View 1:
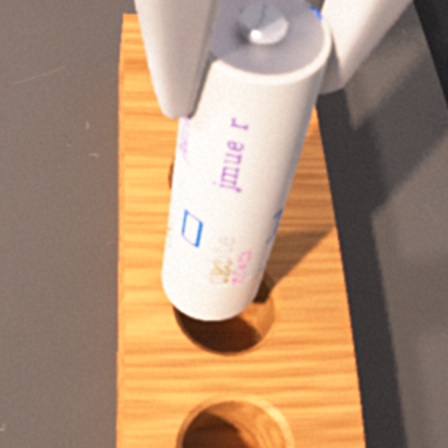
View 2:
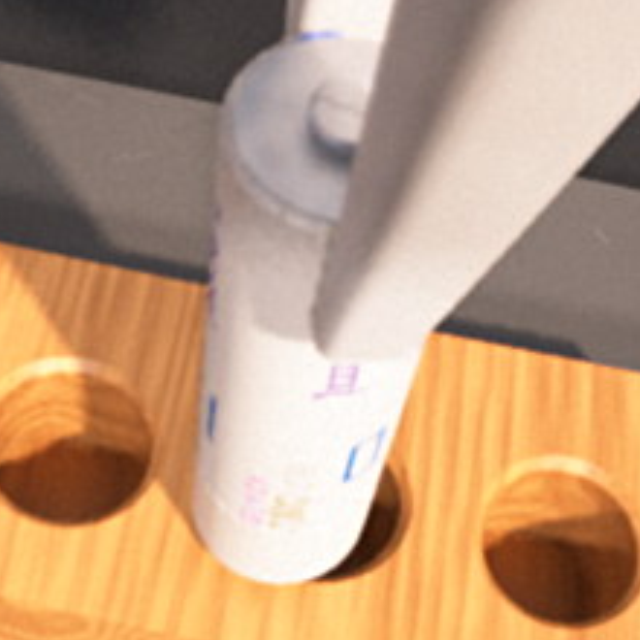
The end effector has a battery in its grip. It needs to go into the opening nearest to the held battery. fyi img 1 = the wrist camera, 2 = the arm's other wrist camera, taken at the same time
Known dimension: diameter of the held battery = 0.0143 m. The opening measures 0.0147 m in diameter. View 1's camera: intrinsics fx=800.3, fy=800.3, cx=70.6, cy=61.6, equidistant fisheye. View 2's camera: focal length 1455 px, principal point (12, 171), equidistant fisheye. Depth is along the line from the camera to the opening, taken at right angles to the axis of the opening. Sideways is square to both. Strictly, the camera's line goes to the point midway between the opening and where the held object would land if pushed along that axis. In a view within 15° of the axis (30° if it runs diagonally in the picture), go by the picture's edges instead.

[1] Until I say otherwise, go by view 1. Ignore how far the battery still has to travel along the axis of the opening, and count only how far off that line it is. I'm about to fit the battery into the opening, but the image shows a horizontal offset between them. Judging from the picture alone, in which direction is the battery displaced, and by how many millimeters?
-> Left, 3.9 mm.
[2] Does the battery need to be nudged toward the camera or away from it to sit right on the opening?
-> Toward it
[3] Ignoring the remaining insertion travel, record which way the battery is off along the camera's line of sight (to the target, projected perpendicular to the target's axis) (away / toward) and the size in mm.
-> Away, 2.1 mm
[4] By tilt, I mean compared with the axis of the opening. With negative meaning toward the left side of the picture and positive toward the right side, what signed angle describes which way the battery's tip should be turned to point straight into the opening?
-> -3.7°
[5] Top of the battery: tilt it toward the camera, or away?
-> Toward
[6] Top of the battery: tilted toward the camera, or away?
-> Away
